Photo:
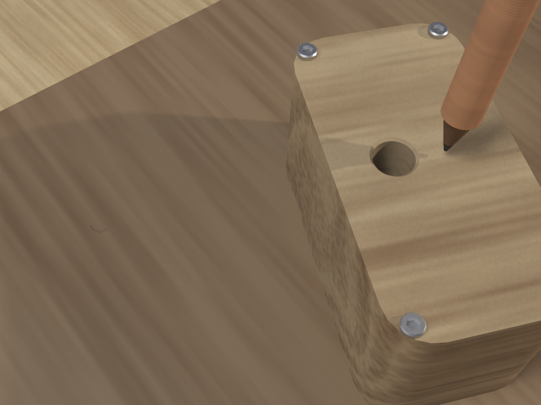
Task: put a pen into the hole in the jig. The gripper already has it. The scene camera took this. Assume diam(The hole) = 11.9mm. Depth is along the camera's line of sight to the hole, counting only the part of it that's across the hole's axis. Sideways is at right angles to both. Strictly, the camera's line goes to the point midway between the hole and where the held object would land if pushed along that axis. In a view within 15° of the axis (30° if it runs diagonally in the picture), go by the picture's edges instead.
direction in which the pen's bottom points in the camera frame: [-0.10, 0.59, 0.80]
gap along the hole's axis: 2.6 mm
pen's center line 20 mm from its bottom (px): [468, 97]
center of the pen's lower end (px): [445, 149]
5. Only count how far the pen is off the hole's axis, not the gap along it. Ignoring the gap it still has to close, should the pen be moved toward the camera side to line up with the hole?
Yes
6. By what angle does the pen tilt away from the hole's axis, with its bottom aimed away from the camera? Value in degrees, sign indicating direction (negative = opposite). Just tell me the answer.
-4
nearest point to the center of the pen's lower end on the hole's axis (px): [396, 150]
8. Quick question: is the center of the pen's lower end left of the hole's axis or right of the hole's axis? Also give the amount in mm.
12.3 mm right
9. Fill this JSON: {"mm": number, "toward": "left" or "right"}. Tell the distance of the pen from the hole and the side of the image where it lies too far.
{"mm": 12.3, "toward": "right"}
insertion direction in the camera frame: [-0.03, 0.55, 0.83]
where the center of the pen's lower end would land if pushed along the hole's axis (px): [443, 155]
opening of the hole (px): [394, 156]
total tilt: 5 degrees
